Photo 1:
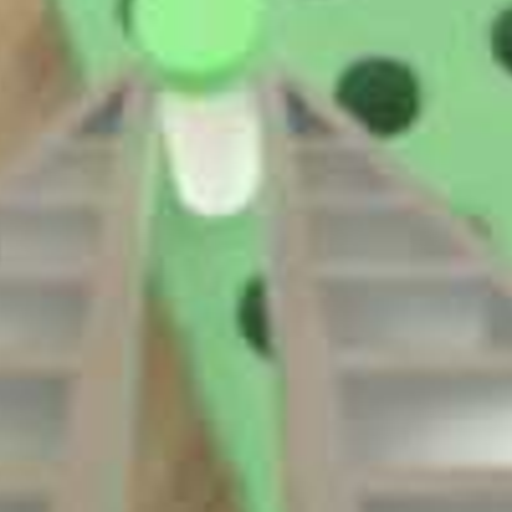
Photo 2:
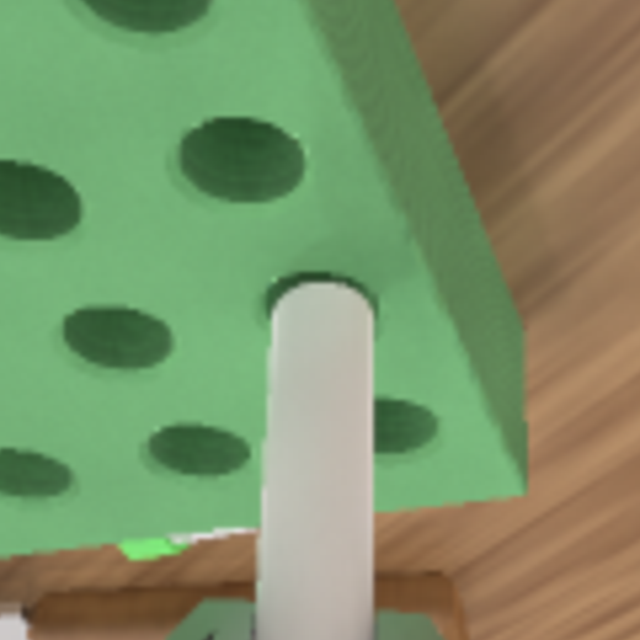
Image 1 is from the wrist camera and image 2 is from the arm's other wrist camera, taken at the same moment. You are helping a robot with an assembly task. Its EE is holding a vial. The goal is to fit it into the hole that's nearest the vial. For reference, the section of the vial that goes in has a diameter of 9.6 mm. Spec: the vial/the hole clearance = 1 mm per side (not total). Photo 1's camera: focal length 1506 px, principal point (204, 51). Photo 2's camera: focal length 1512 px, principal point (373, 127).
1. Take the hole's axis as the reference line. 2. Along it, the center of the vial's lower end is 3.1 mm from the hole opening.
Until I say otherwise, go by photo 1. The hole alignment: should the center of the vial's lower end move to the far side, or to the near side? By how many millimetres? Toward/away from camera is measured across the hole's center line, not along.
Far side, 4.8 mm
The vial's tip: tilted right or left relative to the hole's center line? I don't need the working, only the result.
Right
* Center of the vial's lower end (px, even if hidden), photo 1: (216, 180)
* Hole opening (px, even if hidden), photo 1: (218, 151)
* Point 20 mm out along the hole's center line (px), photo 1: (220, 92)
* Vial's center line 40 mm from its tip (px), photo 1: (201, 51)
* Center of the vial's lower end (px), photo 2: (323, 310)
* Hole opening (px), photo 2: (320, 314)
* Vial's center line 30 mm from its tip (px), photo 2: (314, 606)
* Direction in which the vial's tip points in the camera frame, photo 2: [0.00, -0.72, 0.69]
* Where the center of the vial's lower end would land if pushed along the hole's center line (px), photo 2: (325, 284)
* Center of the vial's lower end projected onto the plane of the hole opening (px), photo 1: (216, 188)
